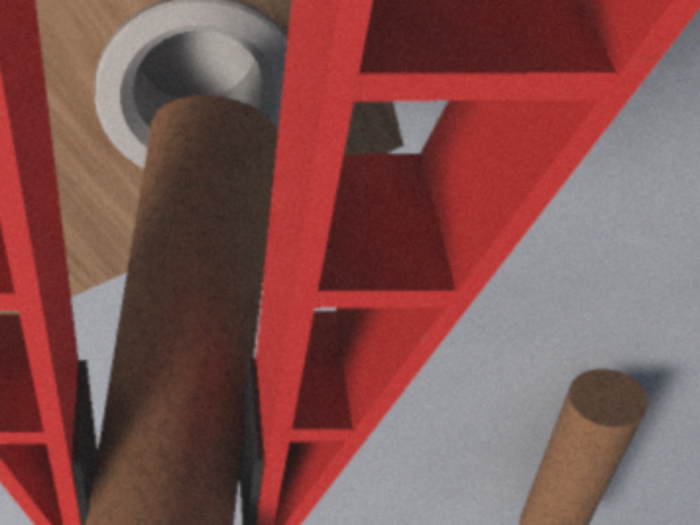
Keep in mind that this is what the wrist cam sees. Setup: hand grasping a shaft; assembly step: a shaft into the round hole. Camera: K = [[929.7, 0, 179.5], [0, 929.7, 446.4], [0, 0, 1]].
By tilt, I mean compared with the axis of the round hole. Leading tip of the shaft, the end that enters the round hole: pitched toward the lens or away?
Toward the lens

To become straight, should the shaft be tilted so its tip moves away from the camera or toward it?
It should be tilted so its tip moves away from the camera.

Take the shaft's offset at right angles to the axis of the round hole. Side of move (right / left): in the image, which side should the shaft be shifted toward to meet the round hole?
Left

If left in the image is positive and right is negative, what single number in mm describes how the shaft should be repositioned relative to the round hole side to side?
+2 mm

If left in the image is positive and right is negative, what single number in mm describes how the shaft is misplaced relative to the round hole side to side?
-2 mm

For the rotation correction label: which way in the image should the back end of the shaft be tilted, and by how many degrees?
Right, 9.8°

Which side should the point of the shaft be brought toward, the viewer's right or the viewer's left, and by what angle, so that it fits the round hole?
The viewer's left, 9.8°

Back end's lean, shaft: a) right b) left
b
